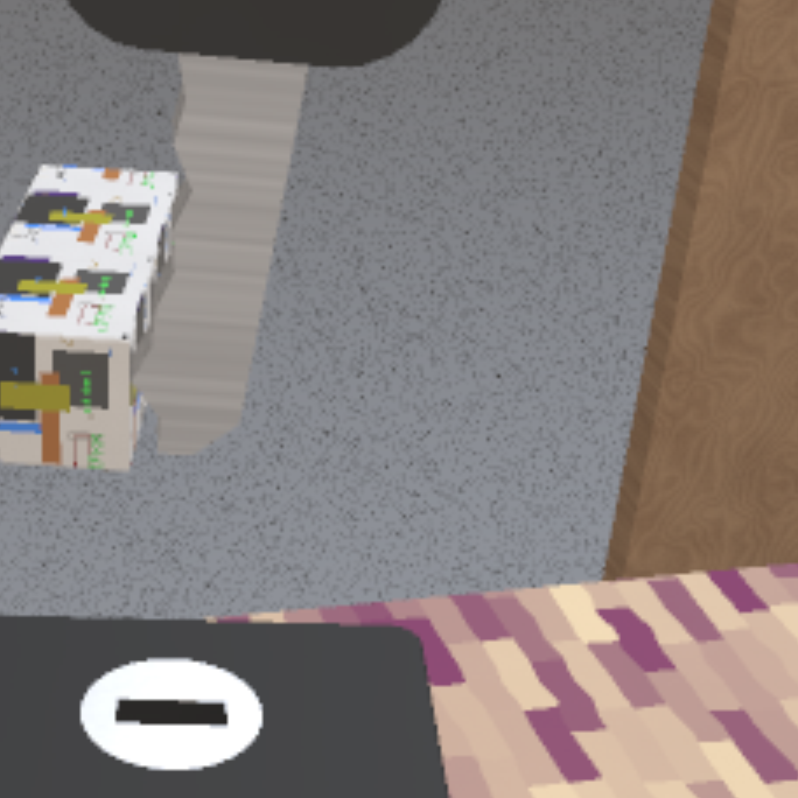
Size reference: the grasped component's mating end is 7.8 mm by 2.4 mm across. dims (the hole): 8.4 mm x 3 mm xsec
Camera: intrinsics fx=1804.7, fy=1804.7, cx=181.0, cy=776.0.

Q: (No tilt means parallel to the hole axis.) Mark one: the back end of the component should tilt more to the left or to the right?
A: left
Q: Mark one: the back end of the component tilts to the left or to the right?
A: right
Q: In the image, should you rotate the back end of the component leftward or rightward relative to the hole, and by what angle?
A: Leftward, 5°
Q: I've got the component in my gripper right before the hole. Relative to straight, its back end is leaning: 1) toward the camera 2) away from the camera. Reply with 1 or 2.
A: 1
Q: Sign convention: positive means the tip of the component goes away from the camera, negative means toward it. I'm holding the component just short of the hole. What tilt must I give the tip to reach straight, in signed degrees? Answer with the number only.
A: -13
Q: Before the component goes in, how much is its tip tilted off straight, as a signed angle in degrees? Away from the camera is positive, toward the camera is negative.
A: +13°
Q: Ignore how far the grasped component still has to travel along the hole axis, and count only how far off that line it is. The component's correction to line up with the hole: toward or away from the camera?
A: Away
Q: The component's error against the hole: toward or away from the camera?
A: Toward
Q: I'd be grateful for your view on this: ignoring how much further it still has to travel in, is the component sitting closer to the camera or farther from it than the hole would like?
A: closer
